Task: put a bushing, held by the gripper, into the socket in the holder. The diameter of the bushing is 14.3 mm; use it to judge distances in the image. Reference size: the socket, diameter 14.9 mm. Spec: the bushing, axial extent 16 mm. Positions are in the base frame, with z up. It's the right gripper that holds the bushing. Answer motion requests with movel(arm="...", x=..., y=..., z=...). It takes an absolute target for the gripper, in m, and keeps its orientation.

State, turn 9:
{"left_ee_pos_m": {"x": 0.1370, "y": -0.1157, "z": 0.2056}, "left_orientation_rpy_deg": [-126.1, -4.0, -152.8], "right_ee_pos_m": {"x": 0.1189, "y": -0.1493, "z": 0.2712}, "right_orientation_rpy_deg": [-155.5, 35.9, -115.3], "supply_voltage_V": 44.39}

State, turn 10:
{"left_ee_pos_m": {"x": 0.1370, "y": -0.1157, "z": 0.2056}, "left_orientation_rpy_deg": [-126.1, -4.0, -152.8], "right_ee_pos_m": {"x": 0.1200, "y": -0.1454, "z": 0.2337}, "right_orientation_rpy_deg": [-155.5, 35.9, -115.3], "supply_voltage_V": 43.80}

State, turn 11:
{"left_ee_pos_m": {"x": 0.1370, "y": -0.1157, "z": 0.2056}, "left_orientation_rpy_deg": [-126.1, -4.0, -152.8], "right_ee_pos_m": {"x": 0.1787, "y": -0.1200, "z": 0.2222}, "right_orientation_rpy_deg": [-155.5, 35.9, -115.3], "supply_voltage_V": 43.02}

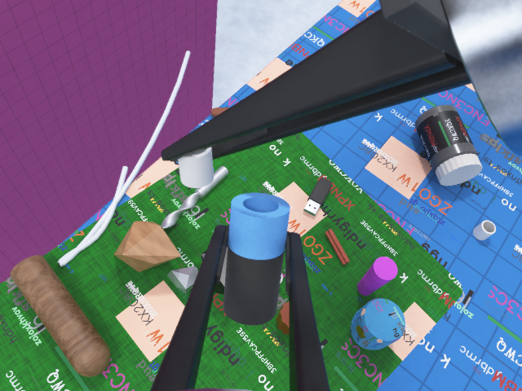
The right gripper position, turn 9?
{"x": 0.1189, "y": -0.1493, "z": 0.2712}
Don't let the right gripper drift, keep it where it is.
movel(arm="right", x=0.1787, y=-0.1200, z=0.2222)
